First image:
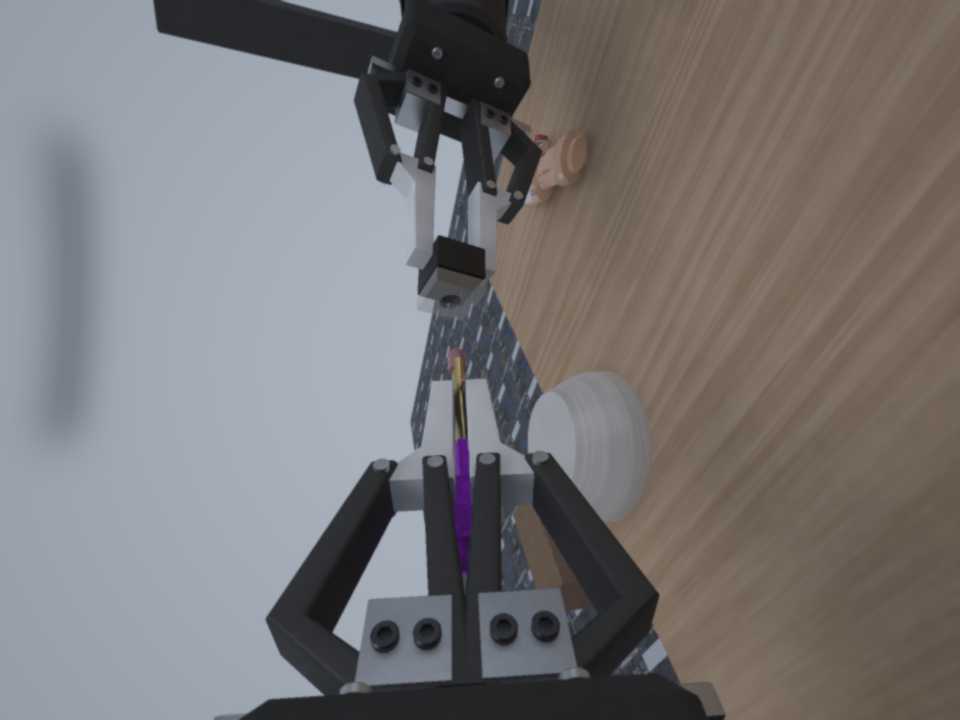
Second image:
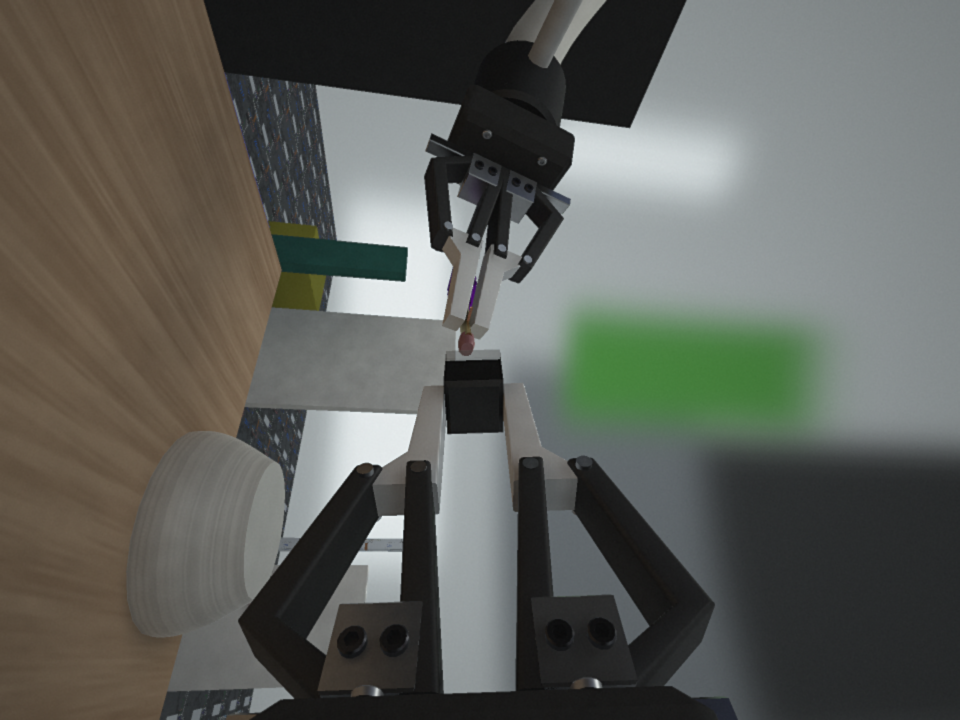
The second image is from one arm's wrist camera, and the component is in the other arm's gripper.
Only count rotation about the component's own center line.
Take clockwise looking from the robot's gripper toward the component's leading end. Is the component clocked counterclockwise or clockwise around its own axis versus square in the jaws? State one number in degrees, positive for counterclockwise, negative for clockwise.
-9
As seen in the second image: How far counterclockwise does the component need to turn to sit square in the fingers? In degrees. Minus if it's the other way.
-9
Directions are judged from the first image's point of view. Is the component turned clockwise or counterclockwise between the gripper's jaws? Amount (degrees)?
9° clockwise
